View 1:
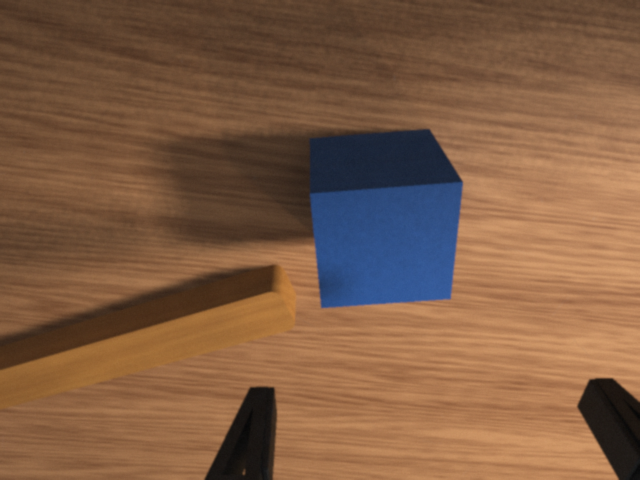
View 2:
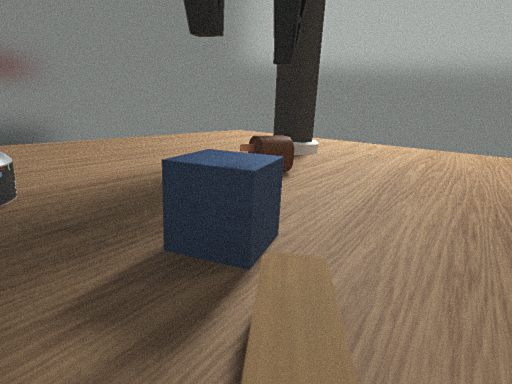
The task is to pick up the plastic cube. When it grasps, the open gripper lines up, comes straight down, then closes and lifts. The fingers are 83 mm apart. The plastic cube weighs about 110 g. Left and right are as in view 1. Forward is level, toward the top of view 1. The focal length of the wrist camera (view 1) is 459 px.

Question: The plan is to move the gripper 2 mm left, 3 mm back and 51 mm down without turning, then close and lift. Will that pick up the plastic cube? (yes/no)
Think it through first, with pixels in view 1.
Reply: Open fingertips: [279, 289] and [505, 284]
Their height above the table: 53 mm
Way in: clear.
Between the pads: nothing. They close 3 mm short of it.
Answer: no
